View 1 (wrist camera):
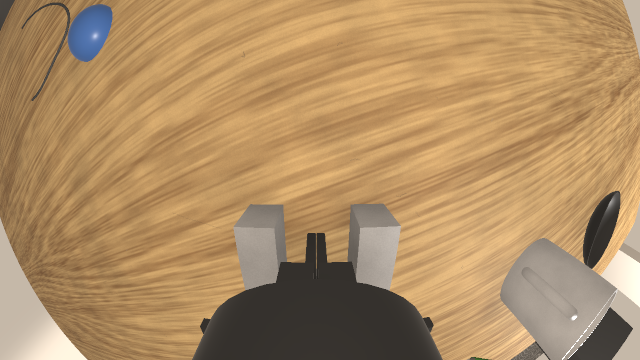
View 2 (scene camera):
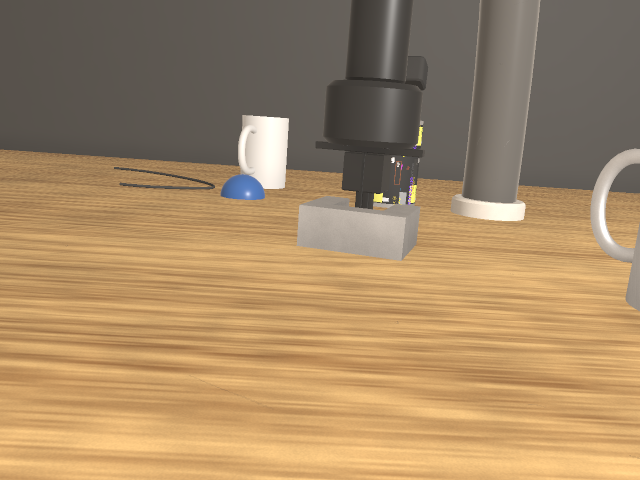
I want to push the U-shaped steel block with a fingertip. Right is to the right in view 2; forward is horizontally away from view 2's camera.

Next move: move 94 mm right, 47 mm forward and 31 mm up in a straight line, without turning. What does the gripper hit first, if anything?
The U-shaped steel block
